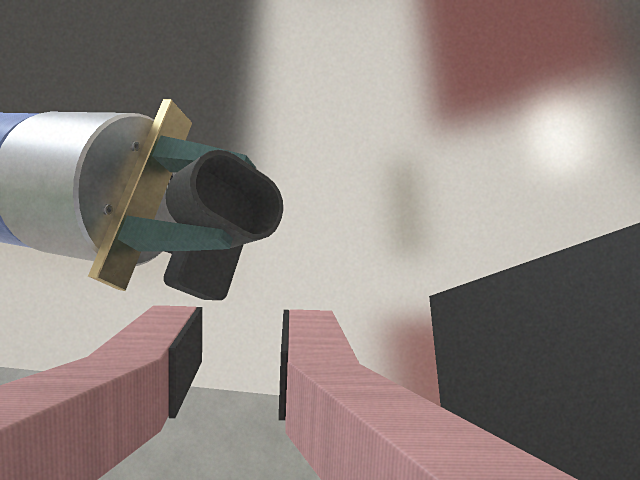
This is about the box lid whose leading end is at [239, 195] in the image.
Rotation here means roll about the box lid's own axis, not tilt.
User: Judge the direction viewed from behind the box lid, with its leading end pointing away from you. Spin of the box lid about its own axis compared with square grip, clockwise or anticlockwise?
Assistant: anticlockwise
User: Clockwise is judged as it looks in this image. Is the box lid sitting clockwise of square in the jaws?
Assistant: yes
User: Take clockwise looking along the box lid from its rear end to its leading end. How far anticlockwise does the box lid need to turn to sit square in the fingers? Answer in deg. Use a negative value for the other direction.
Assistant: -5
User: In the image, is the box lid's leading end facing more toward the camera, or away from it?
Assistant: toward
